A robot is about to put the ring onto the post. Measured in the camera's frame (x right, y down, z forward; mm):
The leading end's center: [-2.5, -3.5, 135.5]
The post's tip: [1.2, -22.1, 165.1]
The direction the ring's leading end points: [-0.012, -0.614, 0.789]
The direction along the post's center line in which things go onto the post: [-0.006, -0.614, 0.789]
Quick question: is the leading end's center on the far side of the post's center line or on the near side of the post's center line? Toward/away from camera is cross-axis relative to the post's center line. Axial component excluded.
near side
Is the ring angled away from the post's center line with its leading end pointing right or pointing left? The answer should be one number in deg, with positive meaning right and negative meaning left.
0
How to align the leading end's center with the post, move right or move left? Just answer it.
right
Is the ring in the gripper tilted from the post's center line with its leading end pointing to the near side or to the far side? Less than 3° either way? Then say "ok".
ok
